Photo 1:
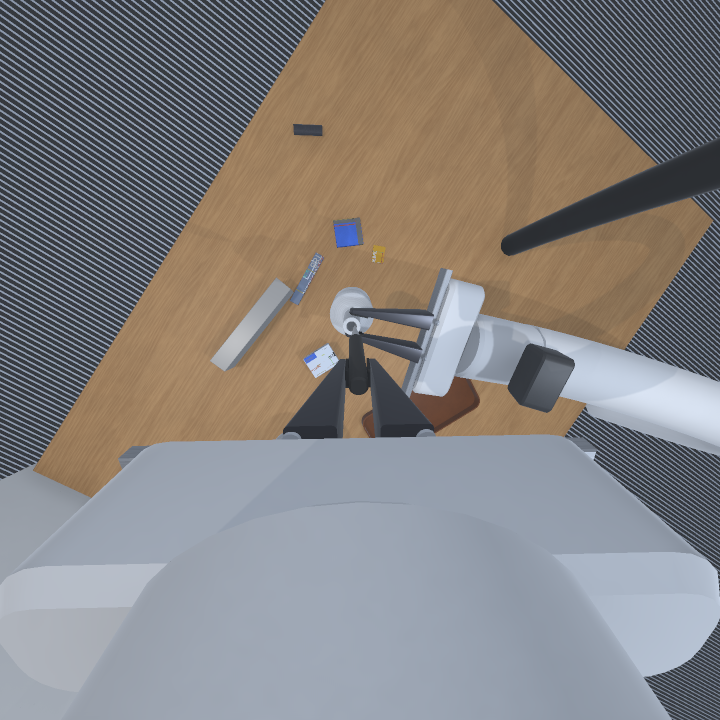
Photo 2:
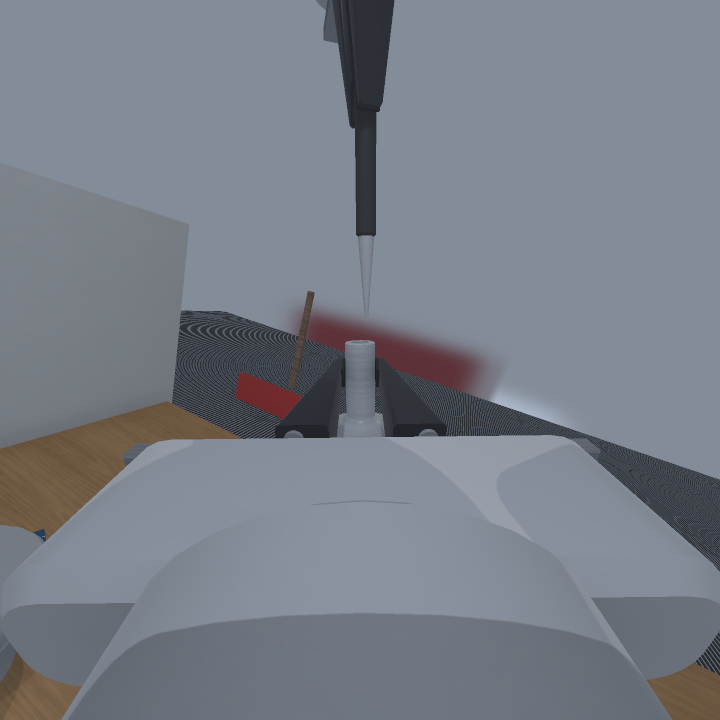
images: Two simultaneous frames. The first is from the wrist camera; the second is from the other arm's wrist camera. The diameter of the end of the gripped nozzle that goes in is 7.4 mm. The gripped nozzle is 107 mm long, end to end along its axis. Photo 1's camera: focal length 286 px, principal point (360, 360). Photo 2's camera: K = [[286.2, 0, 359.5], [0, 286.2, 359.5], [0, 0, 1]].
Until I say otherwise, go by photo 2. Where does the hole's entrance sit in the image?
(359, 342)
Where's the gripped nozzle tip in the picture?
(366, 319)
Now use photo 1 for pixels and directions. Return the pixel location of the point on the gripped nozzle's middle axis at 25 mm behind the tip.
(355, 335)
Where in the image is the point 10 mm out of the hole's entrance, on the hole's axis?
(351, 329)
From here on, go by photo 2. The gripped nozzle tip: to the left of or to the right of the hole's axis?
right
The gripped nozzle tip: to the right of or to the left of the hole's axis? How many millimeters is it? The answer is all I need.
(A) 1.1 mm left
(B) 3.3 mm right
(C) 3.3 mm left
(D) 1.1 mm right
B
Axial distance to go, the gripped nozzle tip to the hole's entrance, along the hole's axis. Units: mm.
11.3 mm
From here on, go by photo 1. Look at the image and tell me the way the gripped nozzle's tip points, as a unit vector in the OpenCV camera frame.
[-0.03, -0.35, 0.93]
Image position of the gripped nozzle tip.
(354, 326)
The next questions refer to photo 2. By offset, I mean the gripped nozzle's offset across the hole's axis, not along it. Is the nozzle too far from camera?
No
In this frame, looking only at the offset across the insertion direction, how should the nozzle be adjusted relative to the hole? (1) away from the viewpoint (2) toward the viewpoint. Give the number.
1
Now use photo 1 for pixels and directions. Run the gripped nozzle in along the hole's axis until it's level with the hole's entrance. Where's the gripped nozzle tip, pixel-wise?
(354, 323)
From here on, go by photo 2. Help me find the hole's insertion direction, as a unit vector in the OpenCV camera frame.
[0.01, 0.98, 0.20]
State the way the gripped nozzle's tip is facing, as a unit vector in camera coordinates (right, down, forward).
[0.01, 0.98, 0.22]
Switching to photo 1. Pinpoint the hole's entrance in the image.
(351, 326)
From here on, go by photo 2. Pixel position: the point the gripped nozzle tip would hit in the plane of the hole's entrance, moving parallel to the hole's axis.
(366, 342)
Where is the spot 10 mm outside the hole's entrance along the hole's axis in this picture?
(359, 321)
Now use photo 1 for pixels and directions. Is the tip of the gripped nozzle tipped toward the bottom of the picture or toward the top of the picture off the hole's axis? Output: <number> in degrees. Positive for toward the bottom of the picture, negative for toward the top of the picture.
0
